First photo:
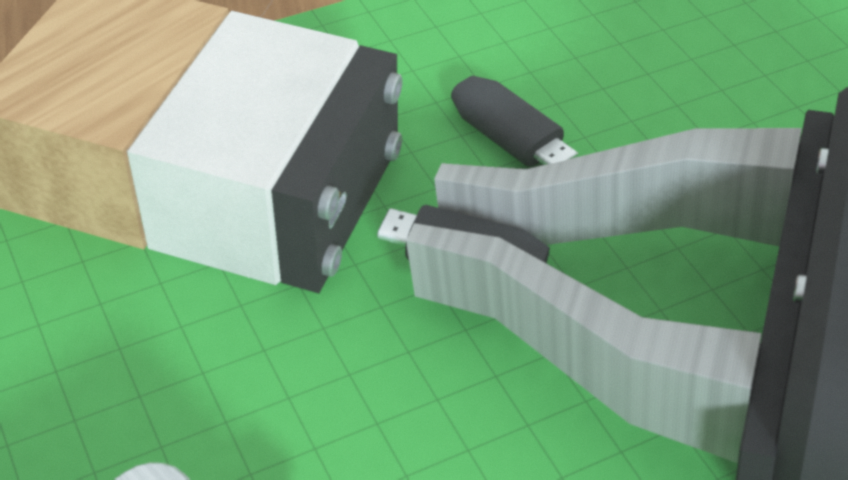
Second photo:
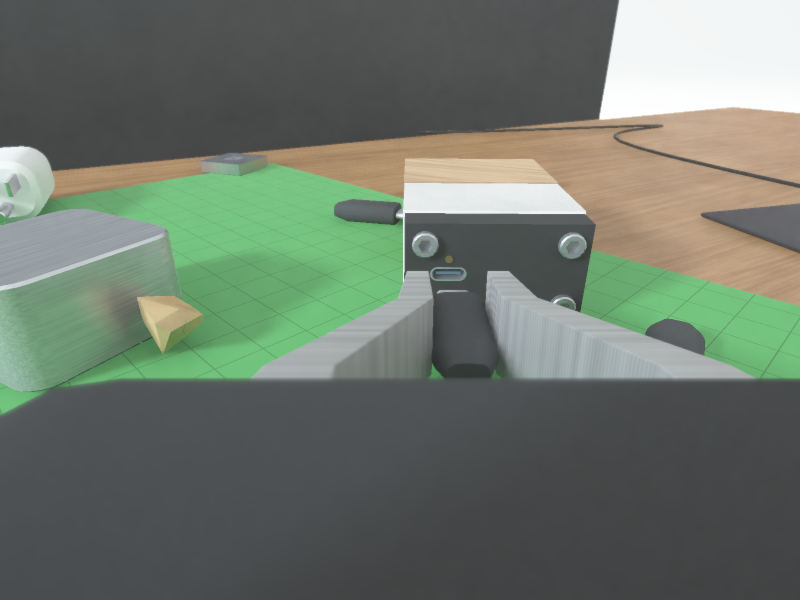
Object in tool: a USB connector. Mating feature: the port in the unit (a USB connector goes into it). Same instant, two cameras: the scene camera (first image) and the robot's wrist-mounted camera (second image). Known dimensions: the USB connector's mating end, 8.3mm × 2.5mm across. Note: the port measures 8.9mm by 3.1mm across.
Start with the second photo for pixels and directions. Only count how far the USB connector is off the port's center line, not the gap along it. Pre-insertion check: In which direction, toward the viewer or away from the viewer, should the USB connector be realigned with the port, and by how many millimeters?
Toward the viewer, 1.0 mm
